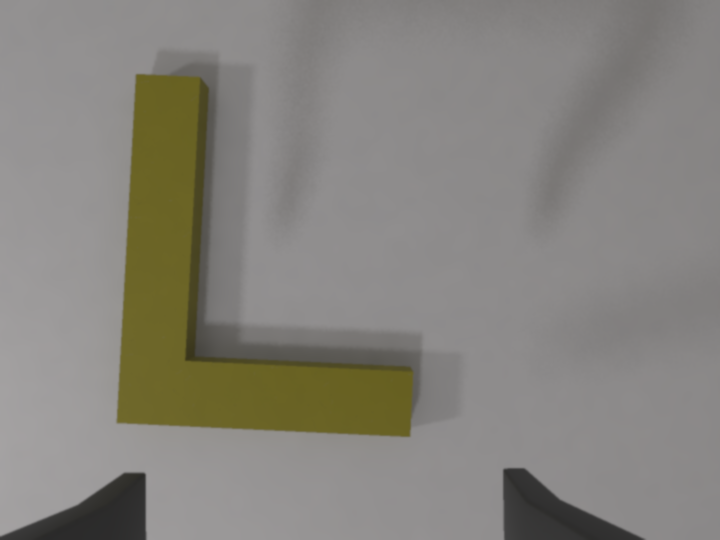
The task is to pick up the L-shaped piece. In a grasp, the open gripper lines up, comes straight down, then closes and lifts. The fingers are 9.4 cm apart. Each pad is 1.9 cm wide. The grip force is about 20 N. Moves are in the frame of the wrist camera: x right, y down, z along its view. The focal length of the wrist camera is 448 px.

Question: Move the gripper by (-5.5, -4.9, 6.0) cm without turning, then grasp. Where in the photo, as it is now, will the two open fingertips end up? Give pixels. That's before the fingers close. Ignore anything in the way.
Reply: (78, 304) and (315, 301)

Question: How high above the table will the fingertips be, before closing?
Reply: 0.5 cm

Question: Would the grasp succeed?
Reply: Yes

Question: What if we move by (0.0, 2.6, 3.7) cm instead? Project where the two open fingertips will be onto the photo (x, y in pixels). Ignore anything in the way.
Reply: (196, 527) and (469, 524)

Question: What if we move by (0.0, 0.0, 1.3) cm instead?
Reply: (168, 484) and (488, 480)
